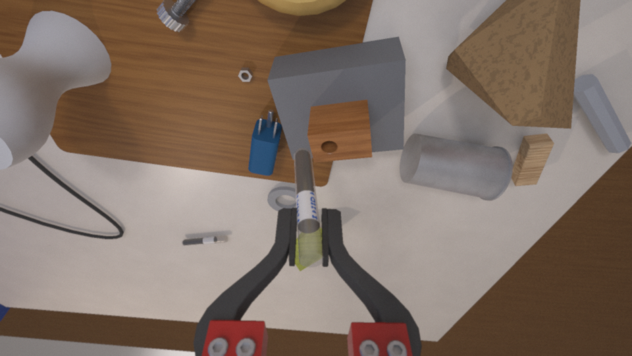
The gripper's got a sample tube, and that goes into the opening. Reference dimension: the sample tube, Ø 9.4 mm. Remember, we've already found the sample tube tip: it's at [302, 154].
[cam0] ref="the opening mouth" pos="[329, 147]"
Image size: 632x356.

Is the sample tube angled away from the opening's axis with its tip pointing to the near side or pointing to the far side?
far side
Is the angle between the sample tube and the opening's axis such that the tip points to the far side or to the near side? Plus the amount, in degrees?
6.3° to the far side
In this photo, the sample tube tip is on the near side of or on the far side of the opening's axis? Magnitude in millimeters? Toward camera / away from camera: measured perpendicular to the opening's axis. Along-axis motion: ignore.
26 mm to the near side
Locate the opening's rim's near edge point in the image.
[330, 141]
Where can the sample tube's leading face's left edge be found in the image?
[294, 154]
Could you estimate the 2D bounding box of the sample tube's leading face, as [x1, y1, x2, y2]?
[294, 147, 310, 160]
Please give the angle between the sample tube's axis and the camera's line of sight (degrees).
36.8
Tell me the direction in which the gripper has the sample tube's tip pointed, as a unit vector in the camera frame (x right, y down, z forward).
[-0.07, -0.65, 0.76]
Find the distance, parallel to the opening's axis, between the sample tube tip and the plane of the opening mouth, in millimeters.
37 mm
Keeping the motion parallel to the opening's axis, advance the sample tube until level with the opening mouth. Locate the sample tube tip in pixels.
[307, 113]
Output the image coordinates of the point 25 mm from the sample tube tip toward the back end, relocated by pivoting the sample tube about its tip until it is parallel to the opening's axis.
[298, 189]
